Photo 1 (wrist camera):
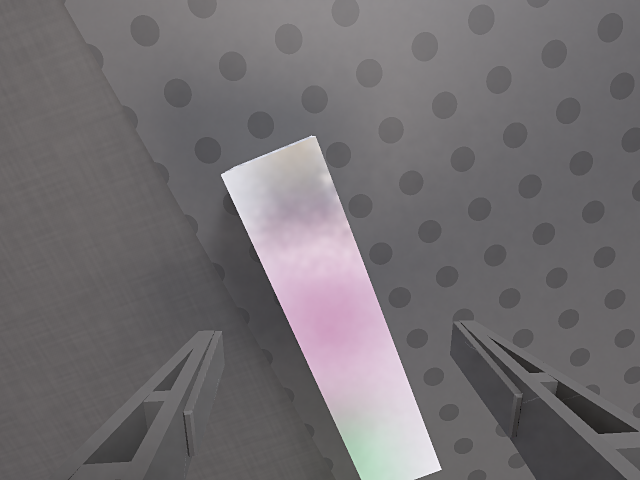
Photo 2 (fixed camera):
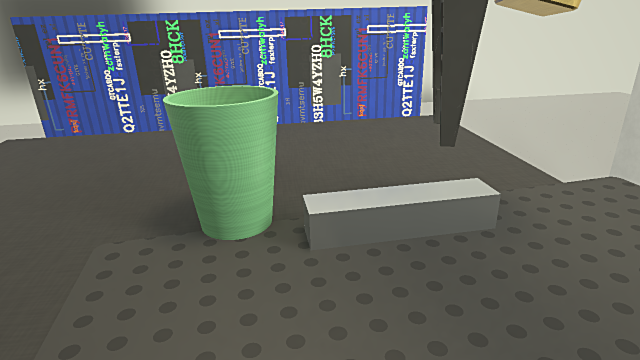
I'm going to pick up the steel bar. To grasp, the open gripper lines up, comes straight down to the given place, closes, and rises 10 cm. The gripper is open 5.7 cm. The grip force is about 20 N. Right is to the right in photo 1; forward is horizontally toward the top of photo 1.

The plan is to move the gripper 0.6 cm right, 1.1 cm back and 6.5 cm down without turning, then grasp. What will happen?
It swings in the fingers, since they grip too far from its center of mass.
